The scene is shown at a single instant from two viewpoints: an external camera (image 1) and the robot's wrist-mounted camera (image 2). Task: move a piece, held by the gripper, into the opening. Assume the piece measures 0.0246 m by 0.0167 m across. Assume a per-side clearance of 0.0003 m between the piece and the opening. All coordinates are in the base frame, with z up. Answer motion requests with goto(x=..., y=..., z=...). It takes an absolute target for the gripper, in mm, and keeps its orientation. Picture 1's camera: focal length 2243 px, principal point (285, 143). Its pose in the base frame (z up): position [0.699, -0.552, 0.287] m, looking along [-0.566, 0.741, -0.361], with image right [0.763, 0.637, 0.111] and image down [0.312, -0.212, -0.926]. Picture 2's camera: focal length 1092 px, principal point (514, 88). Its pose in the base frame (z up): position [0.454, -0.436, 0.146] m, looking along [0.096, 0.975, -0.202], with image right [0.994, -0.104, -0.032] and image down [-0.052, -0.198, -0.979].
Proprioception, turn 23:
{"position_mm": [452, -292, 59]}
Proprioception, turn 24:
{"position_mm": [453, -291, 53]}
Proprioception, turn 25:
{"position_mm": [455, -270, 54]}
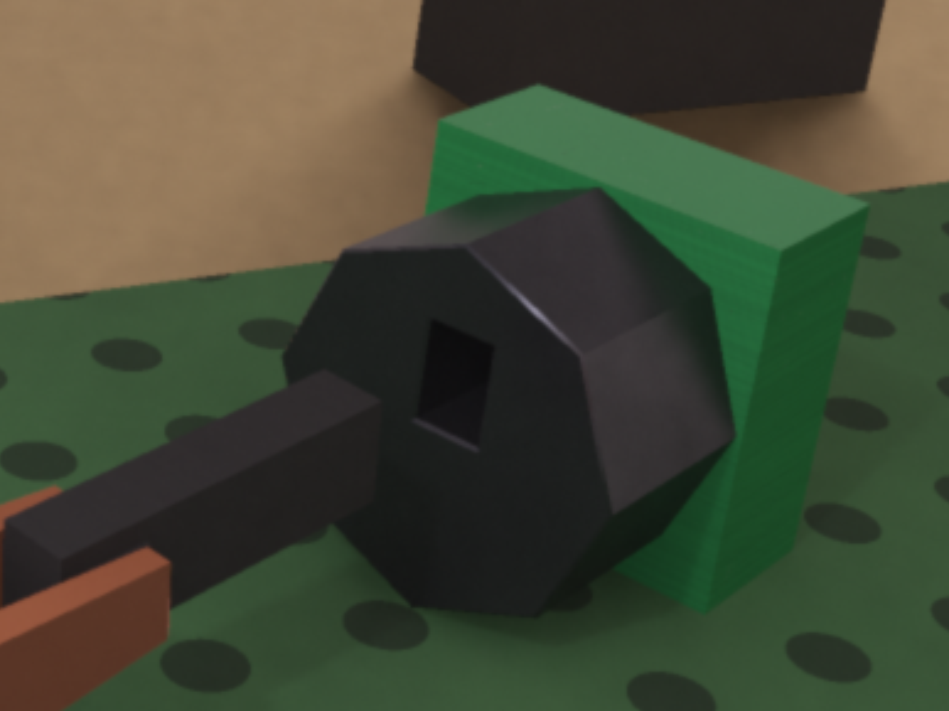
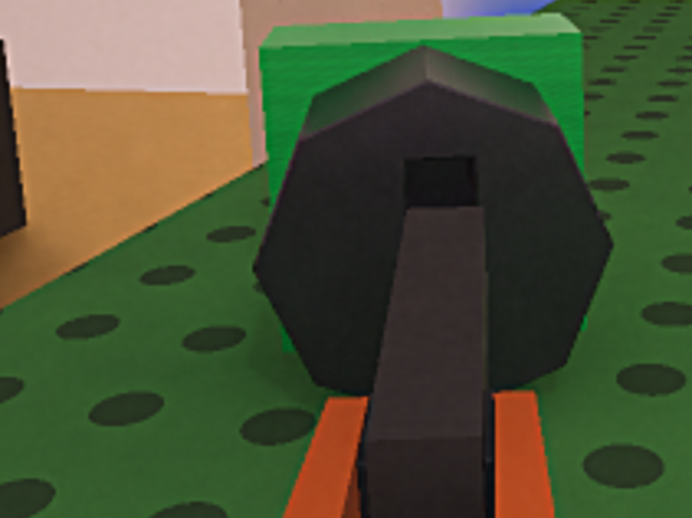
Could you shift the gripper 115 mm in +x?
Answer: goto(x=570, y=-270, z=54)
